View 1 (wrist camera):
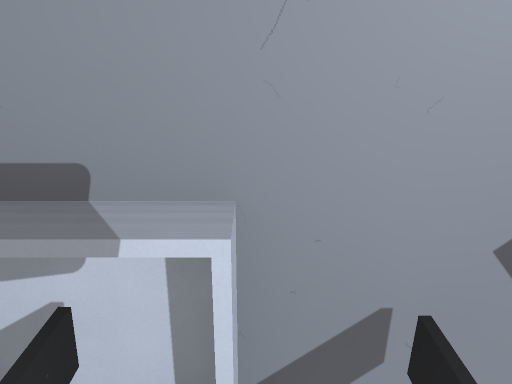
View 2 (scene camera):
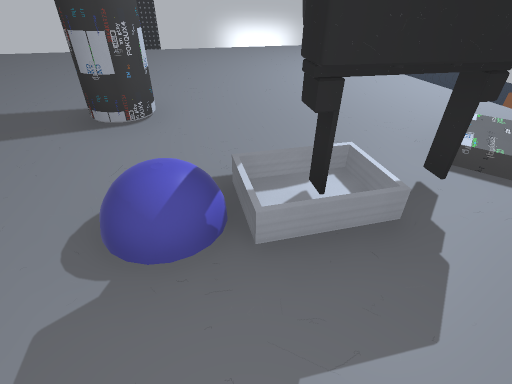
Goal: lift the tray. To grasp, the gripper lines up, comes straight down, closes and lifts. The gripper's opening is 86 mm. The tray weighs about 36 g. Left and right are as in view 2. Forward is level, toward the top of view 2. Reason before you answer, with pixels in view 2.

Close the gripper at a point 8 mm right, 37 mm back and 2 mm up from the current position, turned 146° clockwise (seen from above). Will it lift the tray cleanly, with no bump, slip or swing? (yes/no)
Open fingertips: (382, 250) and (437, 182)
Their height above the table: 11 mm
Way in: clear.
The fingers overlap it by 11 mm from their tips.
They meet a corner or a slope.
That's too steep for friction to hold.
Answer: no
